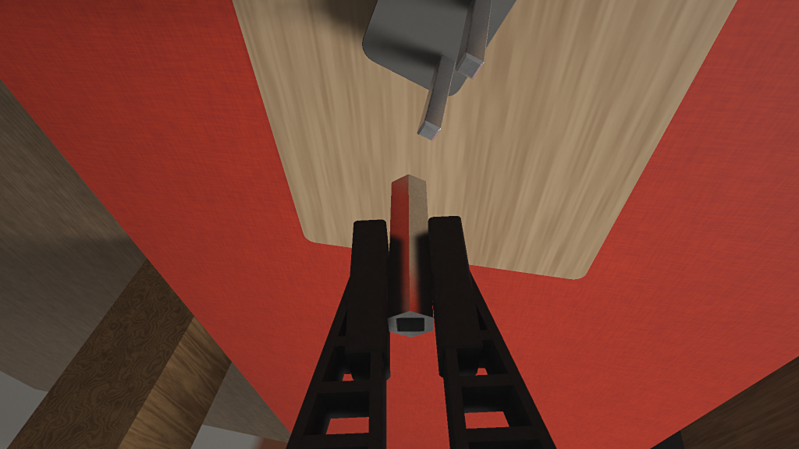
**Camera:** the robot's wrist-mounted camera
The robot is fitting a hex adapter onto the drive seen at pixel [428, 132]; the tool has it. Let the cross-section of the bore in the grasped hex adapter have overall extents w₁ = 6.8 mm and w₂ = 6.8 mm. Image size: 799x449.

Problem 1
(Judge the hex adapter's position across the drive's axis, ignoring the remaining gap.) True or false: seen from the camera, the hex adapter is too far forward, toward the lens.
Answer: False
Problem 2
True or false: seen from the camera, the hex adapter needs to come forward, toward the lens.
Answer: True
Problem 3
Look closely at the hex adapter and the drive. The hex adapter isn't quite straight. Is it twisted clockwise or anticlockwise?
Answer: anticlockwise
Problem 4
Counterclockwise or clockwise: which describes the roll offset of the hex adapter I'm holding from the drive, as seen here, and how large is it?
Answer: Counterclockwise, 26.3°.
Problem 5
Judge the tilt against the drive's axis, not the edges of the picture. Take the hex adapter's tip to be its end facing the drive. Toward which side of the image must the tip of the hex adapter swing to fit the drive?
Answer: Right
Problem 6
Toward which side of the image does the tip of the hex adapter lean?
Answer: Left
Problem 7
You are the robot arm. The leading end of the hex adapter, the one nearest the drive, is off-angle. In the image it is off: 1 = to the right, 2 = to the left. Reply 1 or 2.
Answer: 2
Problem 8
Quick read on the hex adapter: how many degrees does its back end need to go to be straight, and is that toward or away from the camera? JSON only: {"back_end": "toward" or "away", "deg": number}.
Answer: {"back_end": "away", "deg": 3.7}
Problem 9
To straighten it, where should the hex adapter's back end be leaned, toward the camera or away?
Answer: It should be leaned away from the camera.
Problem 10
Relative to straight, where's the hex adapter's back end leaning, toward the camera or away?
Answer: It's leaning toward the camera.
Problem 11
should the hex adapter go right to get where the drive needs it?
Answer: yes
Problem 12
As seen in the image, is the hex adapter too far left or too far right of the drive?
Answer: Too far left
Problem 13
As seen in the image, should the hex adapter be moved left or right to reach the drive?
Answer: Right
